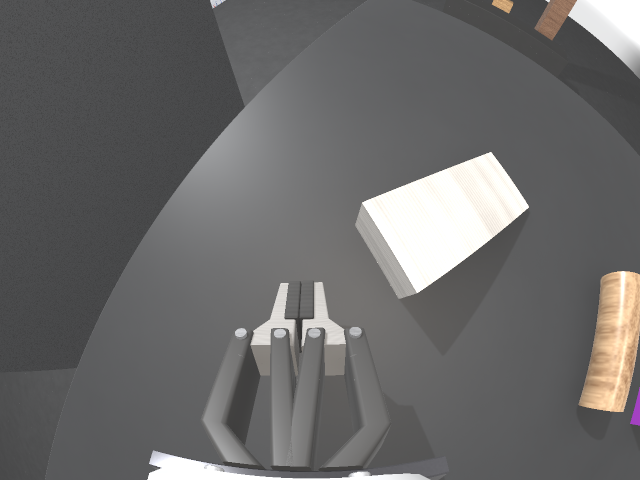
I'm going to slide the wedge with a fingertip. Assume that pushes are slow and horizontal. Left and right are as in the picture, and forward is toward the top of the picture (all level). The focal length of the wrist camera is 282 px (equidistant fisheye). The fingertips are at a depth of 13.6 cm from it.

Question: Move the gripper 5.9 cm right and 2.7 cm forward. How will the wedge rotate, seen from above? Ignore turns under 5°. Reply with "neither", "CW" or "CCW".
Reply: neither

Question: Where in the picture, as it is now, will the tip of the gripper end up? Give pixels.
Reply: (415, 244)
